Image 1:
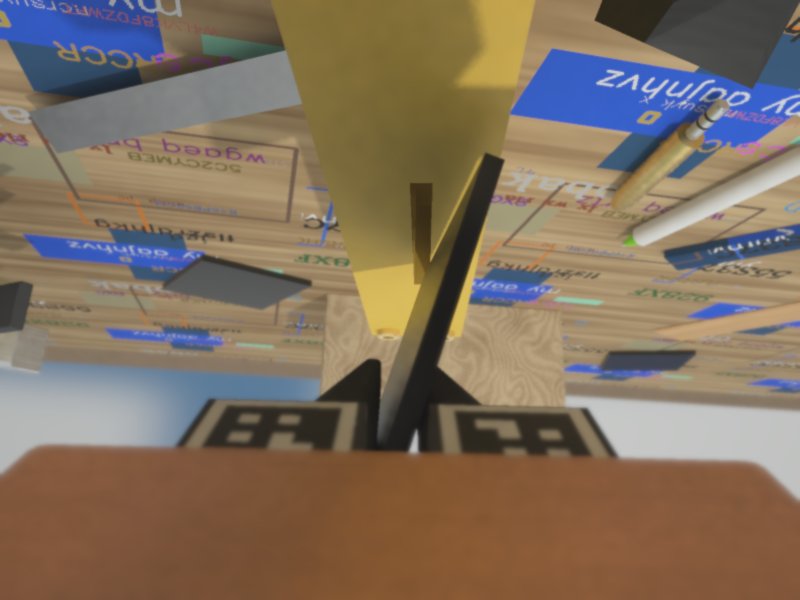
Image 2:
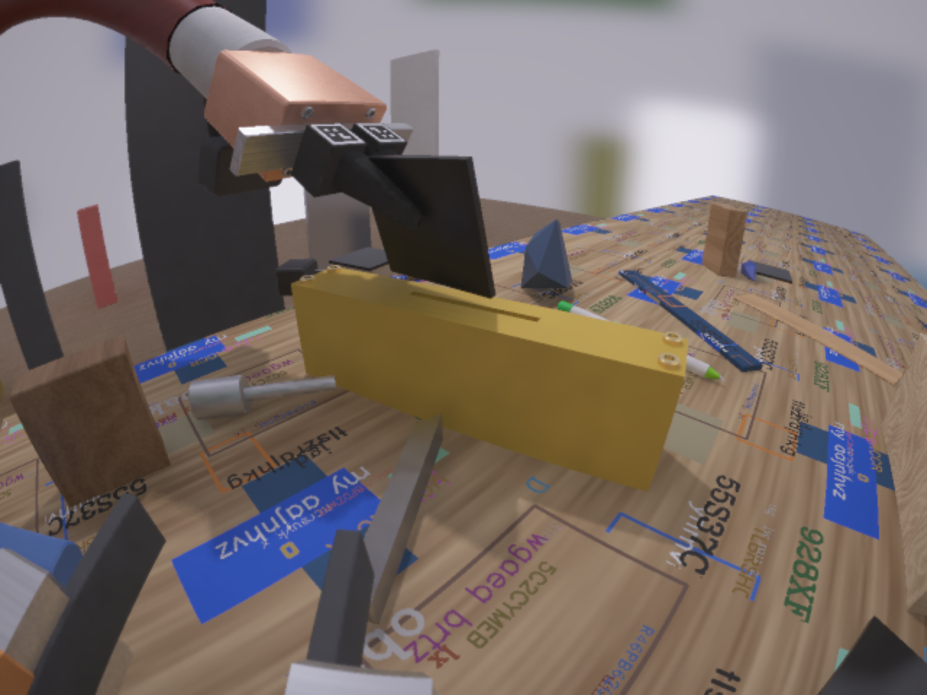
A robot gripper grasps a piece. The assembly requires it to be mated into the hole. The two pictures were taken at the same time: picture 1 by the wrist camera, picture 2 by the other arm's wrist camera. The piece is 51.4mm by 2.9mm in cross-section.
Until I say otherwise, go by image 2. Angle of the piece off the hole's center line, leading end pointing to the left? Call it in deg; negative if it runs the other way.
-11
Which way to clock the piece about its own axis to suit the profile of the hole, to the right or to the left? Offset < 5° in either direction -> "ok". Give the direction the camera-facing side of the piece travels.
Right
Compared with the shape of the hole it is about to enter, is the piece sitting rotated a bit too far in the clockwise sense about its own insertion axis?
Yes
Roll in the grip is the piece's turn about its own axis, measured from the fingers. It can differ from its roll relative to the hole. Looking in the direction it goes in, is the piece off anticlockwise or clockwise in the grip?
clockwise
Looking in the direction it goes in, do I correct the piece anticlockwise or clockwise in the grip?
anticlockwise
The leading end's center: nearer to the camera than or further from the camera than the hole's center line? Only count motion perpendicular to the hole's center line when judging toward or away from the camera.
Further
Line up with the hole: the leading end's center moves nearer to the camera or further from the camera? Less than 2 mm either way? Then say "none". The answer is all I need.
Nearer
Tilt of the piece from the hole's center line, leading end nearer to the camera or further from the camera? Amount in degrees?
Further, 13°
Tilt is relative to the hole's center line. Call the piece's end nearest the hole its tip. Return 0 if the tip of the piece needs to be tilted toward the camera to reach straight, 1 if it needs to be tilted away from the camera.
0
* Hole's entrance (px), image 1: [421, 243]
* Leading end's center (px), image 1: [456, 228]
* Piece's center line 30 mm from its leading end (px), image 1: [400, 392]
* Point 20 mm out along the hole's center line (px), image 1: [419, 341]
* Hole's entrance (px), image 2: [470, 305]
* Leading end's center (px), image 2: [438, 282]
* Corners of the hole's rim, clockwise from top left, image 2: [408, 294], [413, 291], [540, 318], [537, 322]
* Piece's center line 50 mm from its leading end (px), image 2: [408, 158]
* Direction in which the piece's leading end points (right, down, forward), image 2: [0.16, 0.77, 0.62]
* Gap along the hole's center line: 4.0 mm
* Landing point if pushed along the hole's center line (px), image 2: [438, 291]
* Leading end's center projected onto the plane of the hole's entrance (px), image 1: [456, 206]
